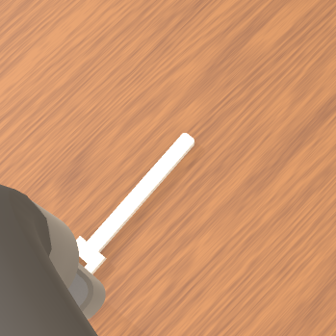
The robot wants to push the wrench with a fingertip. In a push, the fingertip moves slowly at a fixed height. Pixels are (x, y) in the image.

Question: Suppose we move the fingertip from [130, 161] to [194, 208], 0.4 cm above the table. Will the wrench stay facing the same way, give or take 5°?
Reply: No
